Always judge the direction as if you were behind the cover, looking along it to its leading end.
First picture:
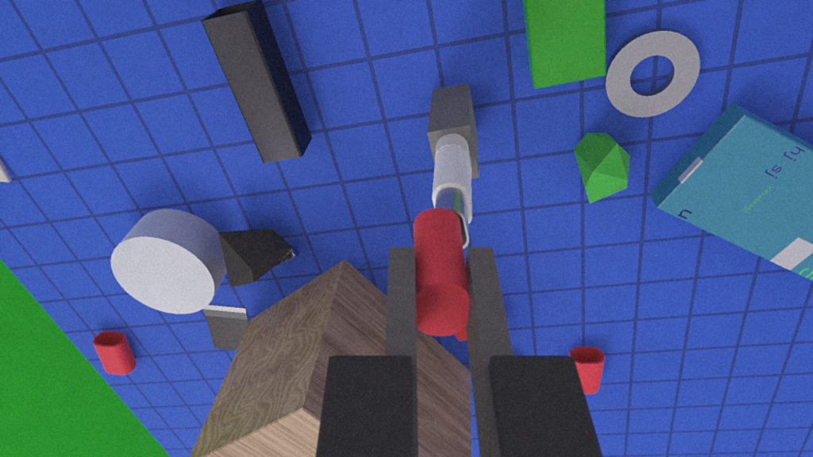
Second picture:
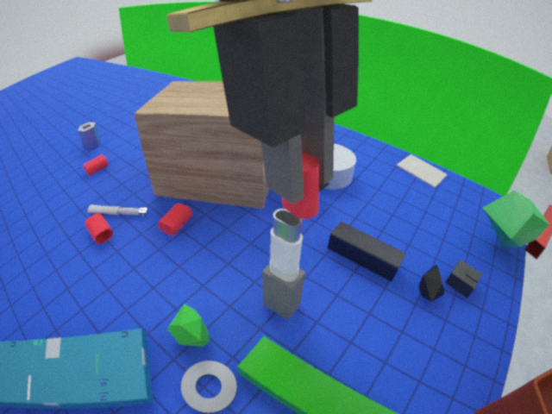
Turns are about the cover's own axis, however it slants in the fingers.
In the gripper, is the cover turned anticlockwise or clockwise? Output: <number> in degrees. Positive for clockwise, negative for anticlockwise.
-2
